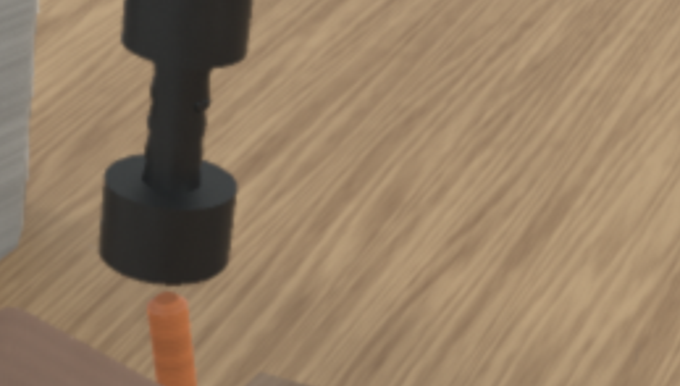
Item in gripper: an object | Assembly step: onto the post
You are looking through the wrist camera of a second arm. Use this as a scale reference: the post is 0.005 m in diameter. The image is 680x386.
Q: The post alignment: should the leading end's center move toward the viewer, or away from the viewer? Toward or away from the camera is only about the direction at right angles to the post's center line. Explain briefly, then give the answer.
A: Leading end at (163, 255), post at (166, 297)
Gap along the axis ≈ 5.4 mm
Pushed straight on, it lands at (168, 292)
Its miss has a component of 4.6 px away from the viewer
Scale that way ≈ 4.17 px/mm
Offset = 4.6 / 4.17 = 1.1 mm
Final answer: Toward
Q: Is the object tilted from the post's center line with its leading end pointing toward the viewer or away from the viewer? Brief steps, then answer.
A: If it were straight, the object would be seen about 60° from end-on
It's seen about 63° from end-on
Its back end leans 63 - 60 = 3° away from the viewer, so its leading end points toward the viewer
Final answer: Toward
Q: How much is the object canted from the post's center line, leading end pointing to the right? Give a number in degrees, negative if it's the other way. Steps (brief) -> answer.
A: Leading end at (163, 255)
30 mm back along its center line: (186, 27)
If it were straight, that would be at (136, 31)
The difference has a component of 49.8 px to the right
At about 8.8 px/mm, that's 49.8 / 8.8 = 5.7 mm
Its back end leans asin(5.7 / 30) = 11° that way, so its leading end points to the left
Final answer: -11
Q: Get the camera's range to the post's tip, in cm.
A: 22.9 cm
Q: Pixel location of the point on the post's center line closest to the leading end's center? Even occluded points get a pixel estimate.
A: (161, 260)
